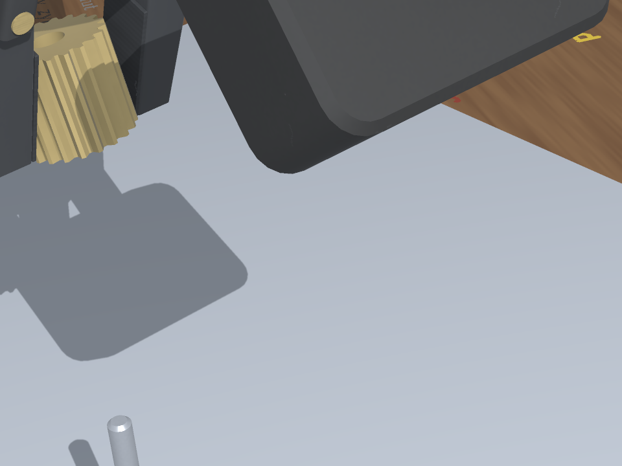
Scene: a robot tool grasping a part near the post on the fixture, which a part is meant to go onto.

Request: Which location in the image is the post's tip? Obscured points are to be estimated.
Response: [118, 420]
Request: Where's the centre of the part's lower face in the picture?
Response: [81, 134]
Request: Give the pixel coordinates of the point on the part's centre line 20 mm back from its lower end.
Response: [49, 47]
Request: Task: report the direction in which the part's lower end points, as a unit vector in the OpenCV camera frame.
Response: [0.25, 0.84, 0.48]
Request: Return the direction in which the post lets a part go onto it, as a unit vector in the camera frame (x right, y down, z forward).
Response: [0.07, 0.83, 0.55]
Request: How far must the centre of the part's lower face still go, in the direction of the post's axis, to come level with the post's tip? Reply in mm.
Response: 76.2 mm
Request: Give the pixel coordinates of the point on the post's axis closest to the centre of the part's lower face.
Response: [68, 137]
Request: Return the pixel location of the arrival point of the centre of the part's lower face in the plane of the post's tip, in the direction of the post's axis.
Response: [130, 417]
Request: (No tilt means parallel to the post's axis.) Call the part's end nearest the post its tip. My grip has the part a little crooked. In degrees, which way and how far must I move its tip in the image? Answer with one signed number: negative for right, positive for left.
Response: 9°
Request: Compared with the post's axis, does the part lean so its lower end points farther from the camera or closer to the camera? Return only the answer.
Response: Closer
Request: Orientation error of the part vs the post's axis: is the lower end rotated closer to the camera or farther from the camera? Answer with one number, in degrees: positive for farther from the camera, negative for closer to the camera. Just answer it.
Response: -6
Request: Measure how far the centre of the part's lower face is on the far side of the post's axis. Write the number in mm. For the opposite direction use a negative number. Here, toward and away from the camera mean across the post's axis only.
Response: +0.3
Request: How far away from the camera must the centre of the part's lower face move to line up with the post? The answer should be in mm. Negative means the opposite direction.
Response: -0.3
